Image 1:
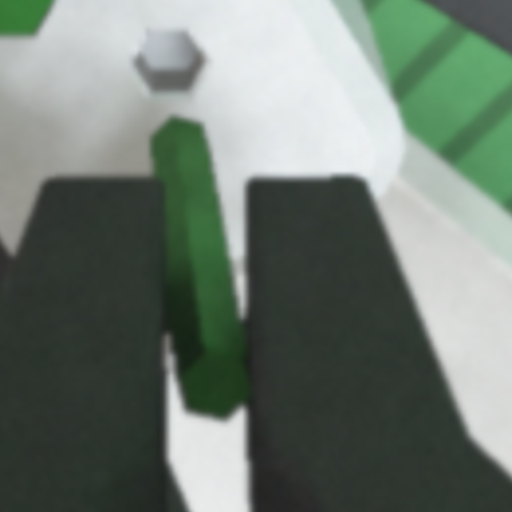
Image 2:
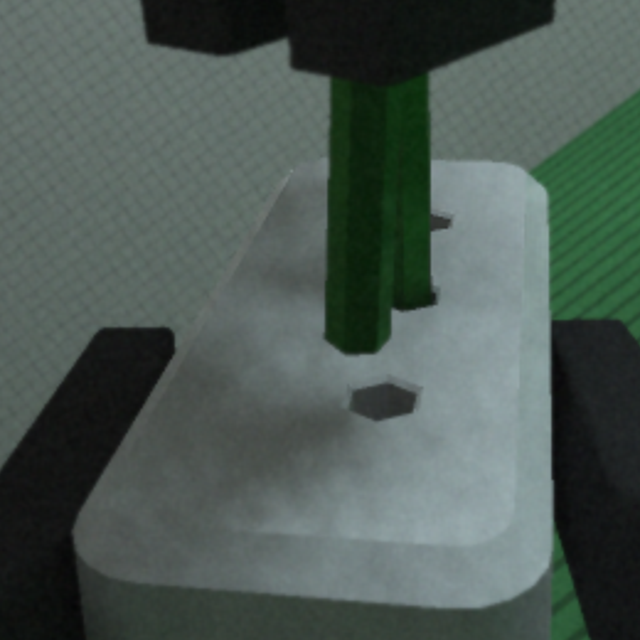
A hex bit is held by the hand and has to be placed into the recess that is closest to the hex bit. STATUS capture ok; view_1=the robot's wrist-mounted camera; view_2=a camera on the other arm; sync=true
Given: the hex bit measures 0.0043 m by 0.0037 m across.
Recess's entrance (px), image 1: x=169, y=64
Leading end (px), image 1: x=180, y=143
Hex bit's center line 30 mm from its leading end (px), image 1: x=211, y=359
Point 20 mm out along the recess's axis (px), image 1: x=168, y=183
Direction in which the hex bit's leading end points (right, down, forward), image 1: [-0.06, -0.20, 0.98]
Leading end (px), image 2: x=357, y=342
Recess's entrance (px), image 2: x=382, y=397
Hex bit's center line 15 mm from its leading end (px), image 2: x=364, y=121
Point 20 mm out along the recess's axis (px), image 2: x=376, y=119
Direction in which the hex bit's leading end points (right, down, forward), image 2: [-0.03, 0.95, 0.32]
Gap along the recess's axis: 5.9 mm
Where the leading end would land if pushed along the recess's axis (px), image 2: x=359, y=422
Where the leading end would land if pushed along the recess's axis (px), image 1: x=179, y=109

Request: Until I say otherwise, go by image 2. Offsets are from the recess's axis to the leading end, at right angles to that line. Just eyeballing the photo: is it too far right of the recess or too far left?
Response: It's too far left.

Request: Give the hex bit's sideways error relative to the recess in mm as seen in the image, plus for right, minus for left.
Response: -1.6 mm

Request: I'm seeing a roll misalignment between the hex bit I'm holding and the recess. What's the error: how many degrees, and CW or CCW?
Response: 16.2° CW

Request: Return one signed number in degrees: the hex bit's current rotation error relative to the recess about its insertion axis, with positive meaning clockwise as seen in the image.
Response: 16.2

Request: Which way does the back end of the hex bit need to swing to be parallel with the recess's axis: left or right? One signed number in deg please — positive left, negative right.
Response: 3.3

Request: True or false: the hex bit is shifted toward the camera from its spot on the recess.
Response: True

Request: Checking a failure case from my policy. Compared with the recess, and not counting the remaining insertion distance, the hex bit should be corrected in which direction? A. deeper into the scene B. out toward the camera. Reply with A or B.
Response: A
